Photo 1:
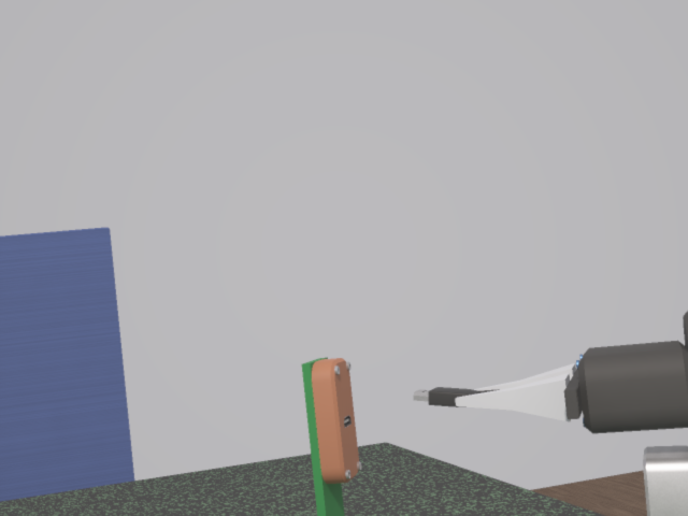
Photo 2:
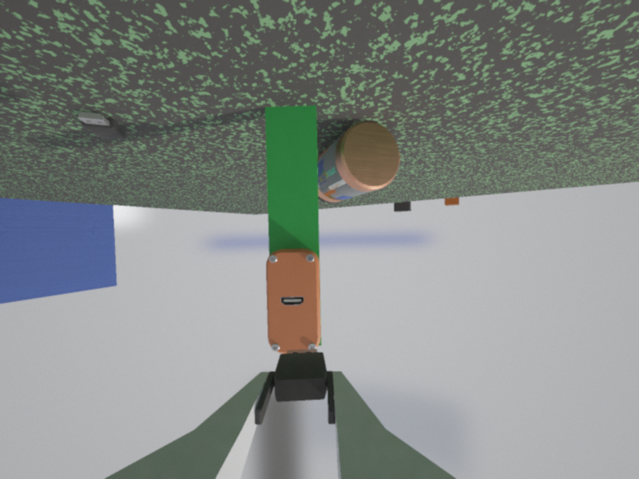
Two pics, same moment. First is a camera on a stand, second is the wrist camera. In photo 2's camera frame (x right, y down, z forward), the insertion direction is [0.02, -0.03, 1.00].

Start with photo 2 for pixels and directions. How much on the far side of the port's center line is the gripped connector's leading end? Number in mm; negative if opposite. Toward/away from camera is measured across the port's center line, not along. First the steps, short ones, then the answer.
Photo 2: tip at [302, 354], port at [292, 300]
Photo 1: tip at [416, 394], port at [347, 421]
Let g be the gap along the axis, d the offset away from photo 2's camera, and s the offset to the right in photo 2
s ≈ 13.6 mm
In photo 2 it looks 20.0 mm out along the axis: 0.3 g + 0.95 d - 0.13 s = 20.0
In photo 1 it looks 38.8 mm out along the axis: 0.96 g + 0.05 d - 0.27 s = 38.8
Solving: g = 43.8 mm, d = 9.1 mm
So: +9.1

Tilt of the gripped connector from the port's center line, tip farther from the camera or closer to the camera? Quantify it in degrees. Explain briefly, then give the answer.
If it were straight, the gripped connector would be seen about 27° from end-on
It's seen about 19° from end-on
Its back end leans 27 - 19 = 8° closer to the camera, so its tip points farther from the camera
So: 8° farther

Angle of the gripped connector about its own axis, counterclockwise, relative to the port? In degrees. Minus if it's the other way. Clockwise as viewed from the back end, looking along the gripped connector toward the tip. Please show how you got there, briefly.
Across its tip, its midline runs from [287, 354] to [317, 353]
Matched to the port, that would run from [287, 354] to [317, 353]
So it's rolled about 0°
So: 0

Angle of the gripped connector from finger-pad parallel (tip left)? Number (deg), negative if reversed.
+4

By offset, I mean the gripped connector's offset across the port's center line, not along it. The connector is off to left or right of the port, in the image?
Right

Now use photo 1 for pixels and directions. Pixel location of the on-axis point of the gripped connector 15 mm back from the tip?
[443, 396]

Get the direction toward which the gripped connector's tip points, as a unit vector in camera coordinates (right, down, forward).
[-0.94, -0.02, 0.34]

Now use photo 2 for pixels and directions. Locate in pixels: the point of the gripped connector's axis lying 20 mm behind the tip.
[301, 372]

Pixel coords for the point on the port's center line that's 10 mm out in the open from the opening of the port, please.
[290, 305]

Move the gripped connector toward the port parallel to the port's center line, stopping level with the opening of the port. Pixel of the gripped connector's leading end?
[308, 320]

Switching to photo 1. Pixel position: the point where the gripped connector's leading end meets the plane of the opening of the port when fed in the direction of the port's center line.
[340, 400]
